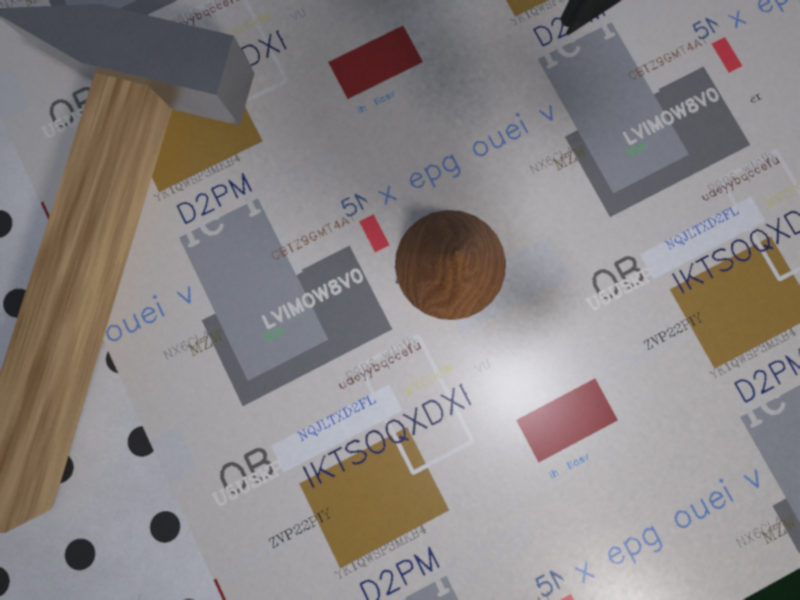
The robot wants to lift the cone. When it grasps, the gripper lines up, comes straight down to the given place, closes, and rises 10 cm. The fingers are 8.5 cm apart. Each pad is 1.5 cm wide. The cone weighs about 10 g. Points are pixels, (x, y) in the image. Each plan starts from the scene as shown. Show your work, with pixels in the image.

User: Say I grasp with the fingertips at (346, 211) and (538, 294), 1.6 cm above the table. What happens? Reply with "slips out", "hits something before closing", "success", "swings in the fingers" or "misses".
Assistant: Way in: clear.
The fingers overlap it by 1.0 cm from their tips.
They meet a corner or a slope.
That's too steep for friction to hold.
Answer: slips out

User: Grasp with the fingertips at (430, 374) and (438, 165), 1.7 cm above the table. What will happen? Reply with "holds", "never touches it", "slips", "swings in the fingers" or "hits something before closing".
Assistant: Way in: clear.
The fingers overlap it by 0.9 cm from their tips.
They meet a corner or a slope.
That's too steep for friction to hold.
Answer: slips
